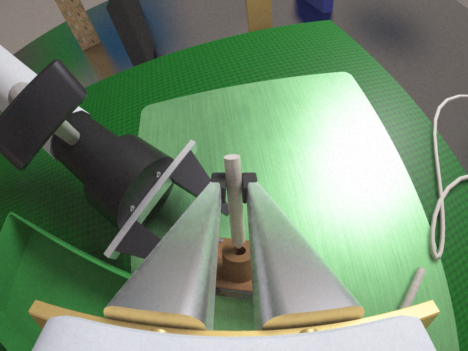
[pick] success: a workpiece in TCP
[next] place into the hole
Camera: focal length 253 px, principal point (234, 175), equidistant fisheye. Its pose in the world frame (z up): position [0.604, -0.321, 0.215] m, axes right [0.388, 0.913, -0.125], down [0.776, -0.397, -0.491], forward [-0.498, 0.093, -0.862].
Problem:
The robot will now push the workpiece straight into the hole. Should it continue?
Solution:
No. Tilt the workpiece's rear end 3° to the right, pivoting on its tip. Then guide it straight in.
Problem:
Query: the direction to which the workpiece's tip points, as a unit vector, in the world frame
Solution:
[0.53, -0.26, -0.81]
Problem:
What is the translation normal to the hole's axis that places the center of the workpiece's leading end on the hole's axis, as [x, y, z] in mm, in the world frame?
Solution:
[-0.1, 0.1, -0.1]
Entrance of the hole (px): (238, 250)
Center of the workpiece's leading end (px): (238, 247)
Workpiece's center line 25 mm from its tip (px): (236, 216)
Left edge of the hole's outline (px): (231, 250)
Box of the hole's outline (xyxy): [231, 246, 245, 255]
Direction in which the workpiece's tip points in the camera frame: [0.07, 0.91, 0.41]
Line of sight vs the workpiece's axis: 50°
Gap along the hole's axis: 3.4 mm
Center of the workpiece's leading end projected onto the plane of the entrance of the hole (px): (238, 250)
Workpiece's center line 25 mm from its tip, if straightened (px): (238, 217)
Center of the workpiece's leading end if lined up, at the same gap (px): (238, 246)
